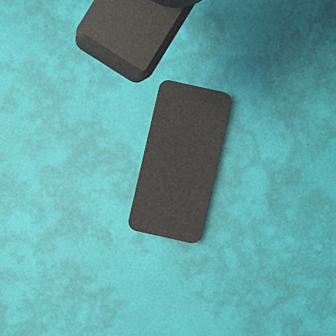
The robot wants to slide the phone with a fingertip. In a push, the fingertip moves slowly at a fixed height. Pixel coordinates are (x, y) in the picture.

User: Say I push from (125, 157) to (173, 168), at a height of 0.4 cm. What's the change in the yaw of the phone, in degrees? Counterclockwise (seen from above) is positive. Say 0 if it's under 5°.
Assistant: 10
